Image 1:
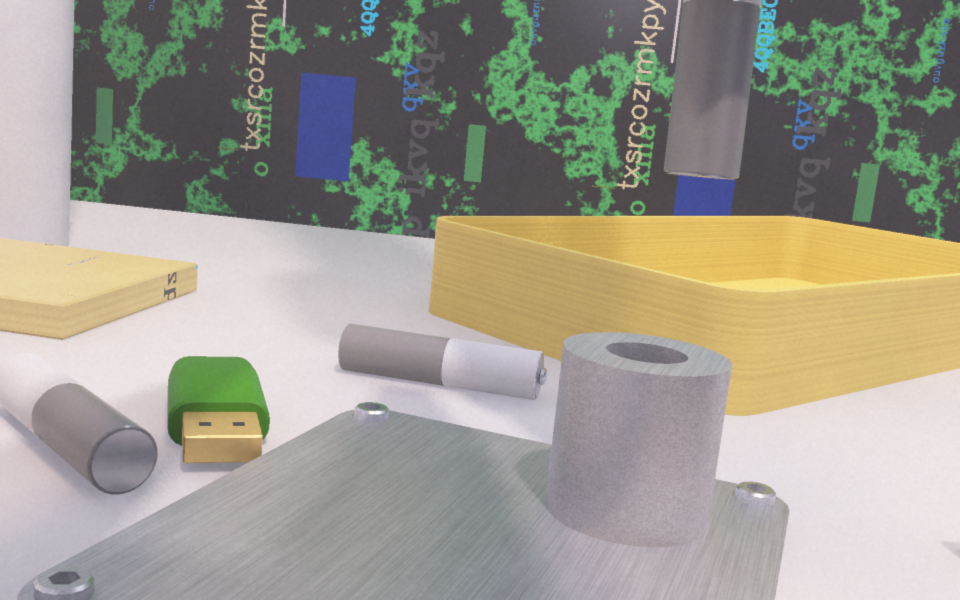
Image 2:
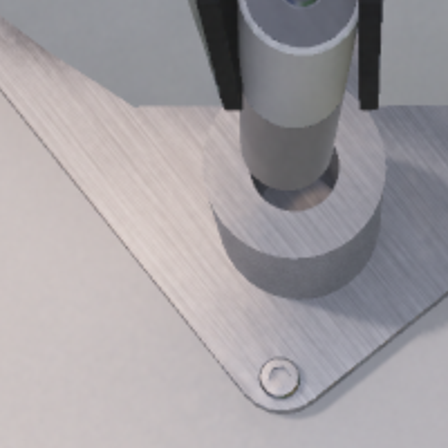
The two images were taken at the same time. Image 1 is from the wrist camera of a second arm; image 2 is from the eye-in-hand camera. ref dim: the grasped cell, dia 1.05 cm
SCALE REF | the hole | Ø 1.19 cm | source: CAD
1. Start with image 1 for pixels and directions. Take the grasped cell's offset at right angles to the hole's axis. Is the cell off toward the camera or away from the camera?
away from the camera
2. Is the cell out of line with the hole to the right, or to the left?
right
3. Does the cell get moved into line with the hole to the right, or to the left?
left
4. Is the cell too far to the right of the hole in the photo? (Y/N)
Y
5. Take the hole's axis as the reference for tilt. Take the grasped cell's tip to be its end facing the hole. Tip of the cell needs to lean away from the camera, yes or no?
Yes
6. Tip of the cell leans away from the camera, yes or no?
No
